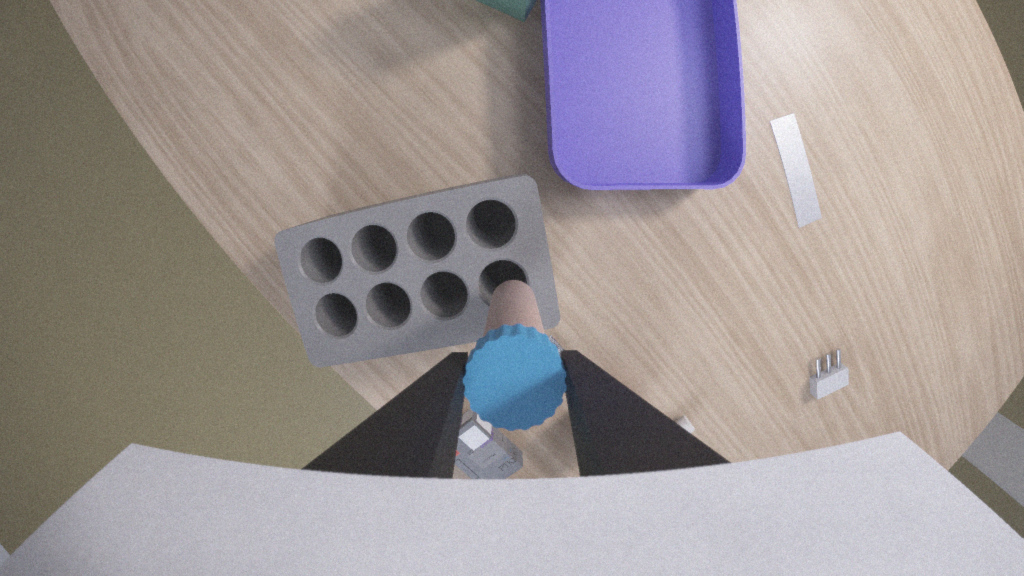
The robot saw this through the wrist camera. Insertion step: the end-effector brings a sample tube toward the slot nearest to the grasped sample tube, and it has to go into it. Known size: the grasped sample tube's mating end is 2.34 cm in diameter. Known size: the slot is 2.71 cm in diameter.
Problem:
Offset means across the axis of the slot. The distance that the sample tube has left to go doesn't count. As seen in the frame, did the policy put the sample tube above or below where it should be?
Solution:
Below
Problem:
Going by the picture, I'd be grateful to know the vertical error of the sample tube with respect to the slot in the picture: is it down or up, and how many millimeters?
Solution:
Down, 6 mm
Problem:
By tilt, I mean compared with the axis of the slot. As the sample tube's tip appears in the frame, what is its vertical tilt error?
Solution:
Tip tilted down
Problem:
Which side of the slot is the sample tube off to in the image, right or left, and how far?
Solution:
Right, 6 mm
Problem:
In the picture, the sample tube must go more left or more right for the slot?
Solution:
More left
